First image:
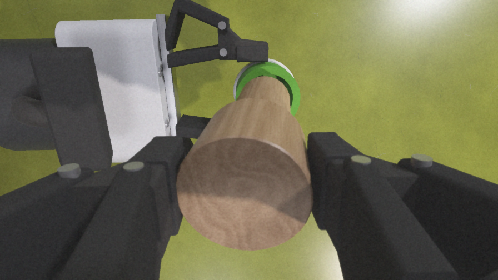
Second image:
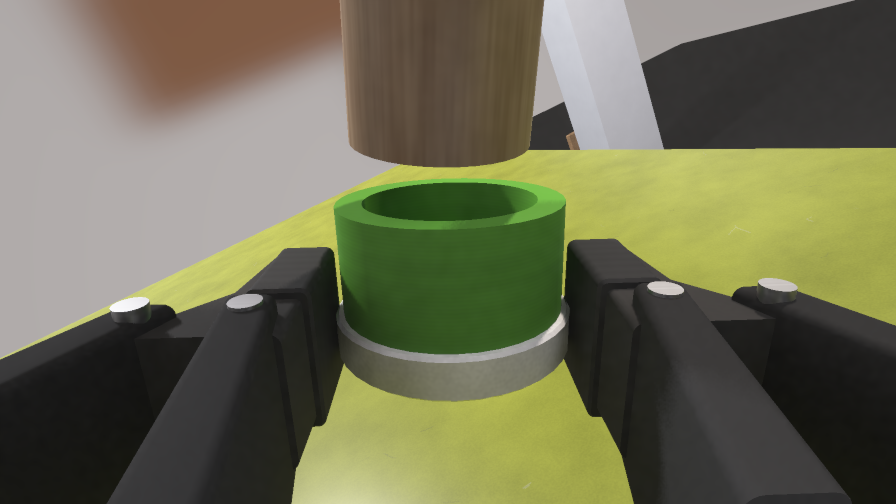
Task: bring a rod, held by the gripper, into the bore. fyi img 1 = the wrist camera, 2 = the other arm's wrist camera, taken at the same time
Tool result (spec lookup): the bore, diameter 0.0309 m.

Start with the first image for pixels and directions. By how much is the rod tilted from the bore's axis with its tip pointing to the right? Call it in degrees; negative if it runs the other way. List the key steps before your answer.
Tip at (264, 101)
50 mm back along its center line: (256, 137)
If it were straight, that would be at (275, 131)
The difference has a component of 18.6 px to the left
At about 2.37 px/mm, that's 18.6 / 2.37 = 7.8 mm
Its back end leans asin(7.8 / 50) = 9° that way, so its tip points to the right
Answer: +9
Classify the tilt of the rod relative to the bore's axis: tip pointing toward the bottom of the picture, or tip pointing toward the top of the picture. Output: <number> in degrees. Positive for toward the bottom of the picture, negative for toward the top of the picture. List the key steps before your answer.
Tip at (264, 101)
50 mm back along its center line: (256, 137)
If it were straight, that would be at (275, 131)
The difference has a component of 5.8 px toward the bottom of the picture
At about 2.22 px/mm, that's 5.8 / 2.22 = 2.6 mm
Its back end leans asin(2.6 / 50) = 3° that way, so its tip points toward the top of the picture
Answer: -3
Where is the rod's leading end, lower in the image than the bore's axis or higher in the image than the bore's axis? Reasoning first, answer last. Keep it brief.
Tip at (264, 101), bore at (268, 99)
Gap along the axis ≈ 10.6 mm
Pushed straight in, it lands at (262, 97)
Its miss has a component of 2.2 px toward the top of the picture
Scale that way ≈ 1.59 px/mm
Offset = 2.2 / 1.59 = 1.4 mm
Answer: higher
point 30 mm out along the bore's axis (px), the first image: (273, 113)
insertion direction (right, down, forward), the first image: [-0.04, -0.37, 0.93]
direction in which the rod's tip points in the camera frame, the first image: [0.12, -0.42, 0.90]
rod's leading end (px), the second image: (439, 139)
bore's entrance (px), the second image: (449, 198)
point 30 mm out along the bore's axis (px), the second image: (444, 12)
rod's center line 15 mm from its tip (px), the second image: (441, 41)
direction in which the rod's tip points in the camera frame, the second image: [-0.03, 0.89, 0.46]
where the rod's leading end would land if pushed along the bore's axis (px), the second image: (441, 202)
